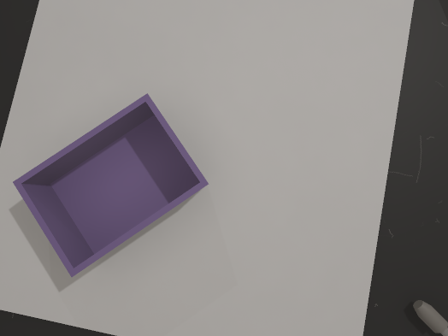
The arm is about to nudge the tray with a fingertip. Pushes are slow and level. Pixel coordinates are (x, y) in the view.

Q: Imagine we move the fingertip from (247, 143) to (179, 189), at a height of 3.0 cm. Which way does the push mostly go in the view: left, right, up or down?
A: left

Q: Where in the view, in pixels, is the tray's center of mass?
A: (120, 183)

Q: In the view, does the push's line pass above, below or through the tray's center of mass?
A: Below it

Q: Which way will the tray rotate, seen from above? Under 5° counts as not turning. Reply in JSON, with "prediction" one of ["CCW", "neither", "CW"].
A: {"prediction": "CW"}
